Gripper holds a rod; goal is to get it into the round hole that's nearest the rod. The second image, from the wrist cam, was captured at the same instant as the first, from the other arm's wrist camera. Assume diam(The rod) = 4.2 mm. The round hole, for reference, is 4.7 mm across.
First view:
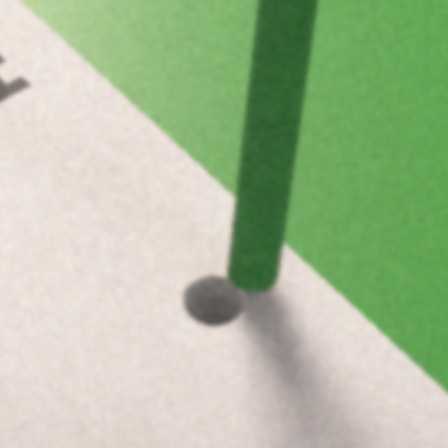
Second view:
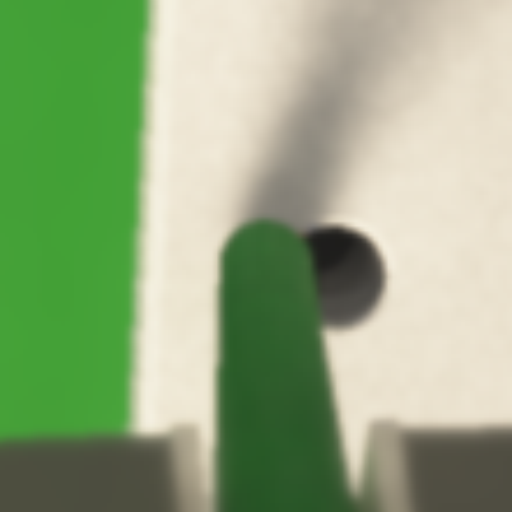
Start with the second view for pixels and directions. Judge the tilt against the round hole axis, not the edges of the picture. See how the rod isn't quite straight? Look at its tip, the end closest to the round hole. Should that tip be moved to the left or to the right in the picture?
Left
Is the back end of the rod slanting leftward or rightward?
It slants leftward.
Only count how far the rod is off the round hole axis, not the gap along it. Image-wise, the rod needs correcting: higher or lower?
Lower
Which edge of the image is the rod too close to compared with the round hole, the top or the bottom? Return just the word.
top
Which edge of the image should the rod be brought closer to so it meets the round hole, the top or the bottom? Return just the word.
bottom
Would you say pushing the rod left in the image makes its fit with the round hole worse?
Yes
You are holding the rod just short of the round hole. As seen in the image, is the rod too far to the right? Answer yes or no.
No
